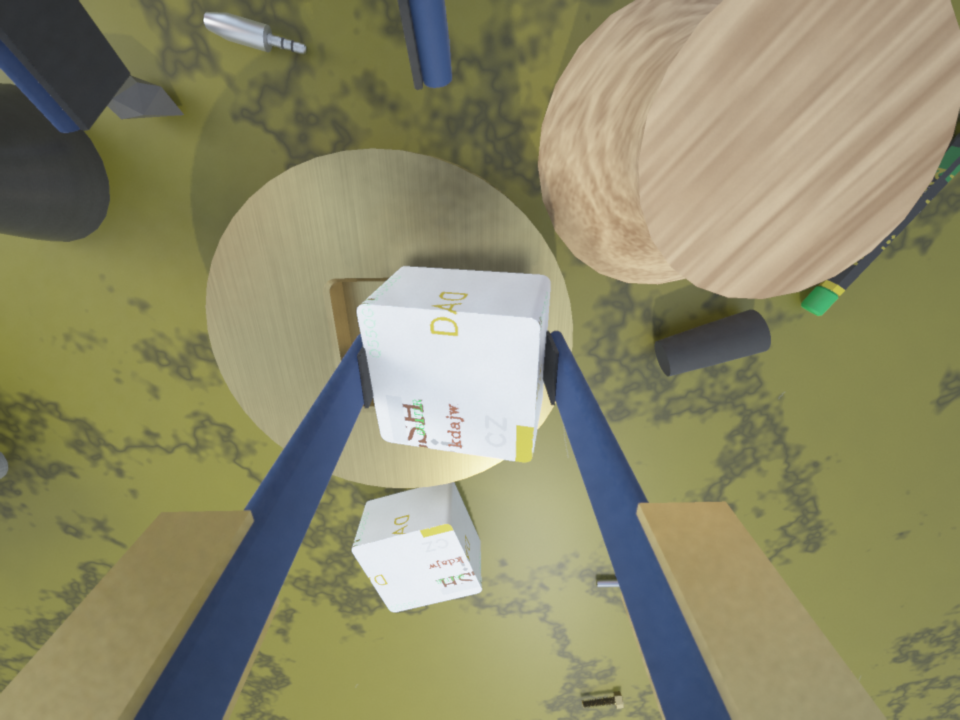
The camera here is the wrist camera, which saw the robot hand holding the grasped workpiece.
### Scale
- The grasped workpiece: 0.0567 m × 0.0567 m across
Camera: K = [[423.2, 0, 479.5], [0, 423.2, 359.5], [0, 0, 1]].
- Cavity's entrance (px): [406, 349]
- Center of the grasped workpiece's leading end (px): [473, 339]
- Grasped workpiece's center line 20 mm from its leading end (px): [460, 366]
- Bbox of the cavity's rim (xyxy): [326, 281, 475, 409]
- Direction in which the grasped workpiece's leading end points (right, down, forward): [0.23, -0.52, 0.82]
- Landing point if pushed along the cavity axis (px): [473, 327]
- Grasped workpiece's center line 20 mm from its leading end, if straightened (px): [473, 361]

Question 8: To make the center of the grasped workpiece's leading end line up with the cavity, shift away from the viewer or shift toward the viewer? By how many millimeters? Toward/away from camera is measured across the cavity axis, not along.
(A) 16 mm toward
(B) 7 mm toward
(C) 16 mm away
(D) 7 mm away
C

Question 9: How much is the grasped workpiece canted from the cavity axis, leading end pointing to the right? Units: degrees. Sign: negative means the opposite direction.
+12

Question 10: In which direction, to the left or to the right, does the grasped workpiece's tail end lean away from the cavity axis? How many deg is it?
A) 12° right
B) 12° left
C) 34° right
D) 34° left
B

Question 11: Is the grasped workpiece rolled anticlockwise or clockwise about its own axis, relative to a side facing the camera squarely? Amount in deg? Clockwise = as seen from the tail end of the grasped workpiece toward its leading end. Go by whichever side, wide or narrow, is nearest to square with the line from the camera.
24° anticlockwise

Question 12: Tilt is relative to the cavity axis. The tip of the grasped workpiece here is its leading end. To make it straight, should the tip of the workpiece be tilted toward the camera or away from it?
The tip should be tilted 10° away from the camera.
